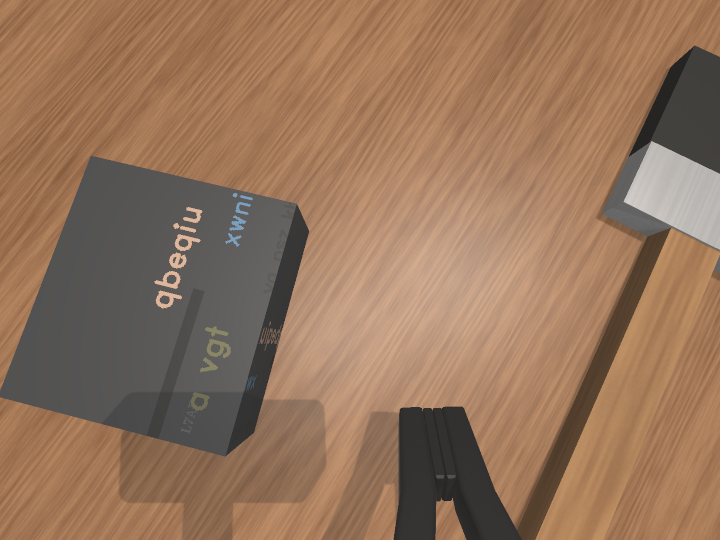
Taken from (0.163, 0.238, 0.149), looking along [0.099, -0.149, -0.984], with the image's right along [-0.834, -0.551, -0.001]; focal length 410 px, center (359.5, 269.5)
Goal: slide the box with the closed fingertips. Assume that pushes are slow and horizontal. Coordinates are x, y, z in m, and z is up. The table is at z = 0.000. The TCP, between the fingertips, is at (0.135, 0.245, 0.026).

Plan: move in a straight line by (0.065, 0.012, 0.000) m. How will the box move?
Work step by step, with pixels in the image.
The push goes from (430, 419) to (222, 326).
In the image, it goes mostly left.
The center of mass is at (176, 301). Projected to the push's height, it's at (160, 297).
The push's line passes through the center of mass.
Pushing left, through the center of mass, slides it with almost no turn.
Answer: It slides along with almost no turn.

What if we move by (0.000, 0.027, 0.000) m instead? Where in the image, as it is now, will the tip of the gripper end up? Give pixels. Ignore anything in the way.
(378, 503)
